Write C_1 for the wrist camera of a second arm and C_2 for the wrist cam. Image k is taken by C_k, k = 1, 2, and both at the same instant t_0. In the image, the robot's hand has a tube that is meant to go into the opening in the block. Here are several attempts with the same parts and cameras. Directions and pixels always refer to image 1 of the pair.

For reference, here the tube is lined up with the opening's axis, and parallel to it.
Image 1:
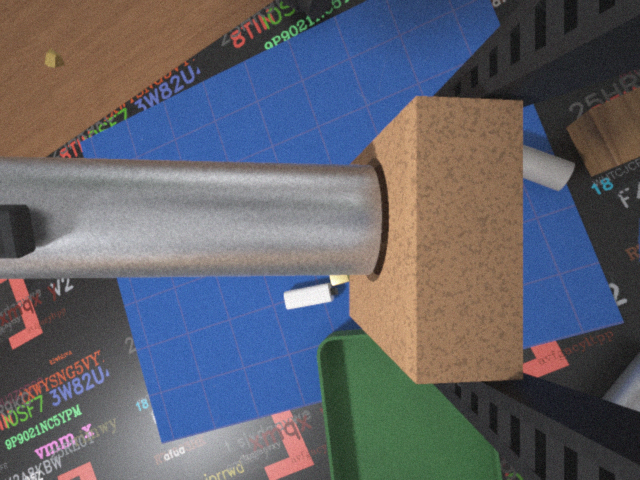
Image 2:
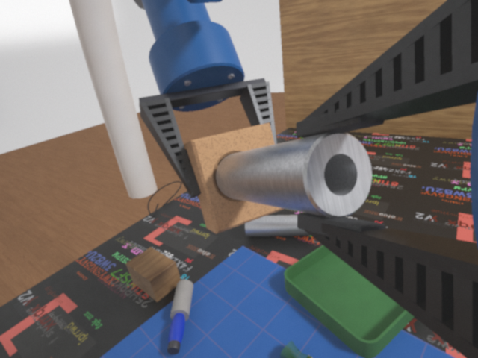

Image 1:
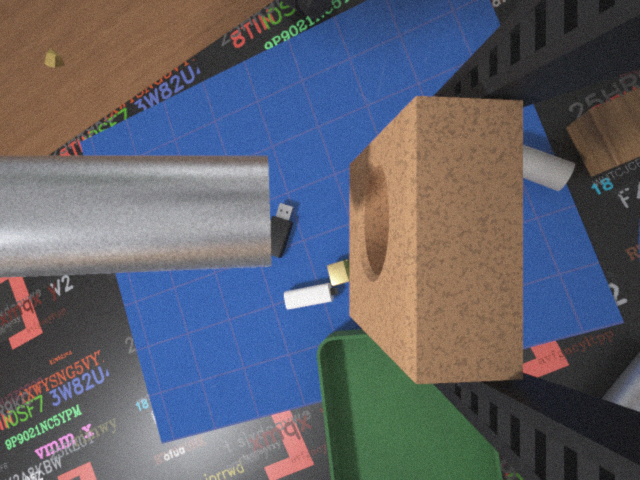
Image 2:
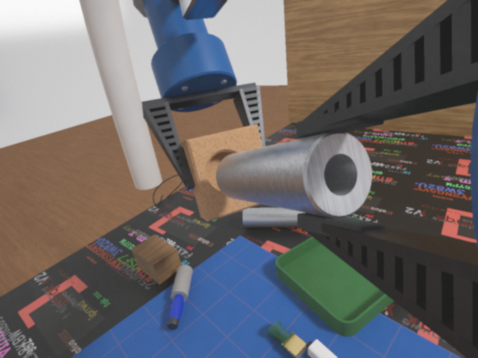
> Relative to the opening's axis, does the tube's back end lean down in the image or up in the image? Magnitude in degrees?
down, 1.7°

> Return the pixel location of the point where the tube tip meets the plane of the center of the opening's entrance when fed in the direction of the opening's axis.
(369, 212)

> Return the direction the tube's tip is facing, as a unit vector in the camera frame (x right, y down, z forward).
[0.99, -0.03, 0.14]

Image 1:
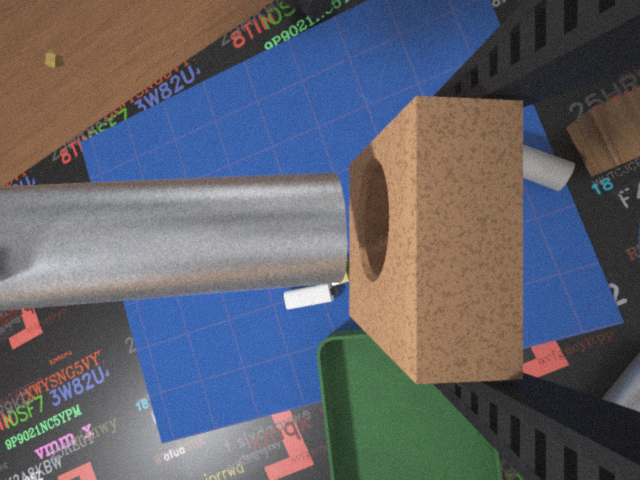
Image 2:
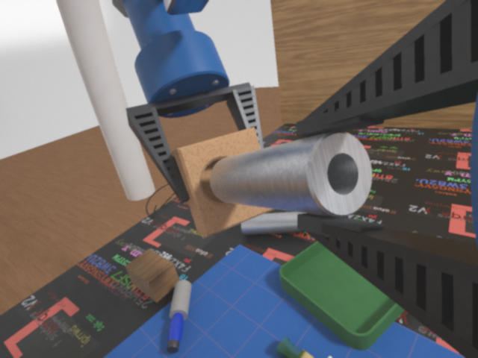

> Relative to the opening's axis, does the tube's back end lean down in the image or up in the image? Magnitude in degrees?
down, 3.8°

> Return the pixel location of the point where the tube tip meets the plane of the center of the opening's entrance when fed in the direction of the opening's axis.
(371, 227)

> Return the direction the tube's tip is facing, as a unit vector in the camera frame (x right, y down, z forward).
[0.99, -0.07, 0.13]

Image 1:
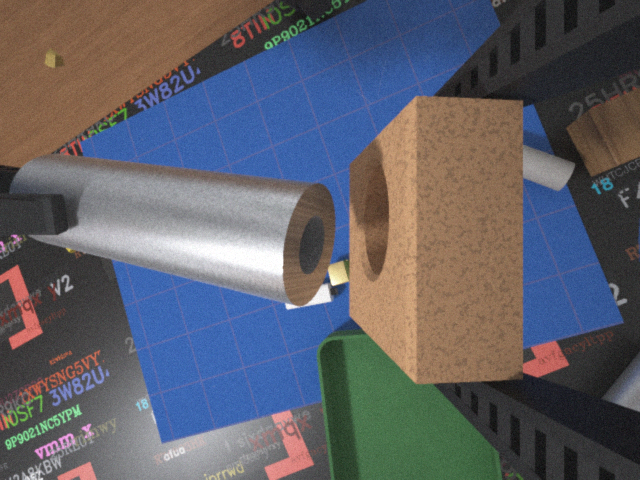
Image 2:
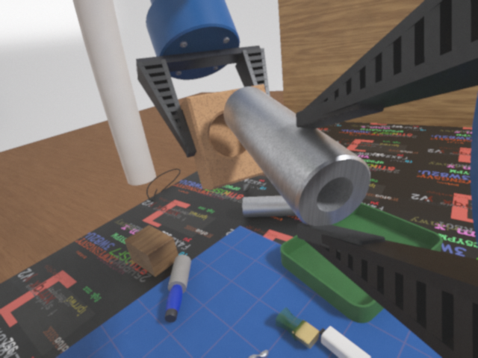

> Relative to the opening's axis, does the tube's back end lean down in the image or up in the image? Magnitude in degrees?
up, 8.6°

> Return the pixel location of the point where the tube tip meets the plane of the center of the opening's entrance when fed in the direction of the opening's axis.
(381, 245)

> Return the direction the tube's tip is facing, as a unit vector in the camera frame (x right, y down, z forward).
[0.91, 0.16, -0.37]

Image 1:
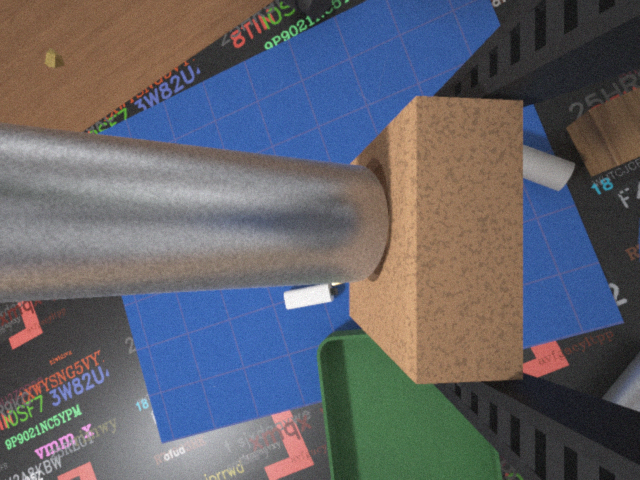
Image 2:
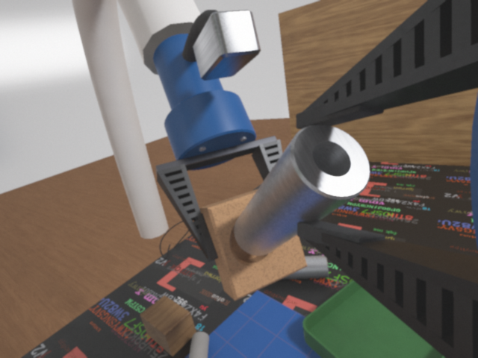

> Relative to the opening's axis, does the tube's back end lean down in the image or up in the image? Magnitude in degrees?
up, 1.3°

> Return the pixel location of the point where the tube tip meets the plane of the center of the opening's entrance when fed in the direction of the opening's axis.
(376, 224)

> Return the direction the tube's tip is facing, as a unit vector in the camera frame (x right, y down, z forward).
[0.88, 0.01, 0.47]
